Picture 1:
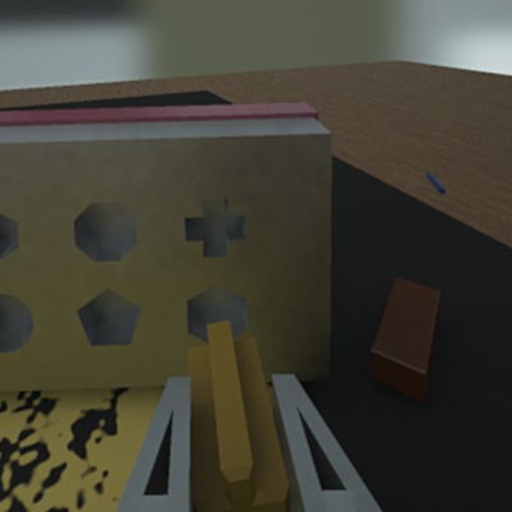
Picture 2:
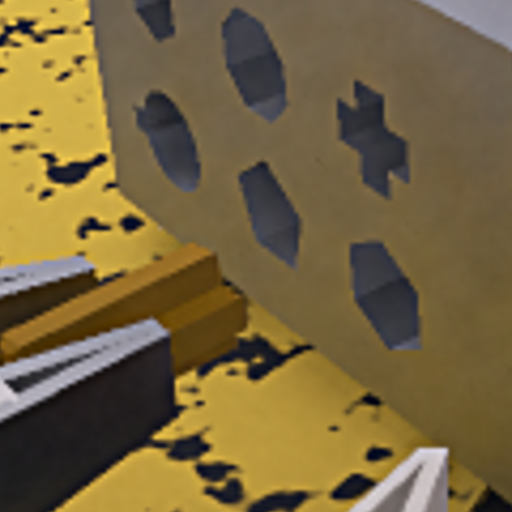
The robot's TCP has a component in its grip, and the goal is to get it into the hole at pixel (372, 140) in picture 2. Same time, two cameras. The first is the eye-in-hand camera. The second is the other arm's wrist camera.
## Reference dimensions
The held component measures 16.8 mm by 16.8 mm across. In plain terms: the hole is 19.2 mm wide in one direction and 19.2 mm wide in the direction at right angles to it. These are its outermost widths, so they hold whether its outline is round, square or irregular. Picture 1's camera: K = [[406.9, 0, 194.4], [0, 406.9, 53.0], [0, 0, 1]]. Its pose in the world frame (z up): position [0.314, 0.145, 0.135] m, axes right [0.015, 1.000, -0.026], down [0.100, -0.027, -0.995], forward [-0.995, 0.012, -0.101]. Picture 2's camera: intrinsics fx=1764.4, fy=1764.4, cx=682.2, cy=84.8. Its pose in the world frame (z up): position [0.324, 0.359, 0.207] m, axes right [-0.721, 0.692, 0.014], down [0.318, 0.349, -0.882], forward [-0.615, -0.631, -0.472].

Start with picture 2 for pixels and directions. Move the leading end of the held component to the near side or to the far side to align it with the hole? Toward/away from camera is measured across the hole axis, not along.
near side
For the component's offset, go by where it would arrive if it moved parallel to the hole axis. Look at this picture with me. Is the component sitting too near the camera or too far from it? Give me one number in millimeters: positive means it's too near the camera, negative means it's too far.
-9 mm
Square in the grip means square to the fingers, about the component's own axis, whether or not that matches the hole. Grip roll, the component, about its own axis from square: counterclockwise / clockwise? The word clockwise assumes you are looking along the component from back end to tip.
counterclockwise
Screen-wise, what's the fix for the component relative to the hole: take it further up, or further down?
Take it further up on the screen.
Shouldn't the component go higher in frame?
Yes
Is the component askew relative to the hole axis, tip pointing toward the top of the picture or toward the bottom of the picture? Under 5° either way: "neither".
neither
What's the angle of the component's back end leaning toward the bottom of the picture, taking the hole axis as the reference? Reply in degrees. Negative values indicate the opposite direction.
3
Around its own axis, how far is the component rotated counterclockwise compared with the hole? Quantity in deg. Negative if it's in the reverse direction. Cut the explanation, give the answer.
7
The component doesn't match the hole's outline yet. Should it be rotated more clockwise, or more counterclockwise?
It should be rotated more clockwise.
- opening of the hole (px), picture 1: [215, 228]
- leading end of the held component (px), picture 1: [222, 348]
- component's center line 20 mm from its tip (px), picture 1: [233, 433]
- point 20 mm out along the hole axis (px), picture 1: [219, 267]
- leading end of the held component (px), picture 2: [221, 291]
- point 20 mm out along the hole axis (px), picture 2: [262, 185]
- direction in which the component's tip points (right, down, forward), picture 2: [0.70, -0.37, 0.61]
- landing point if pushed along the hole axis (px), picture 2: [377, 222]
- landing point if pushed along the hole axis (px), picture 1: [214, 274]
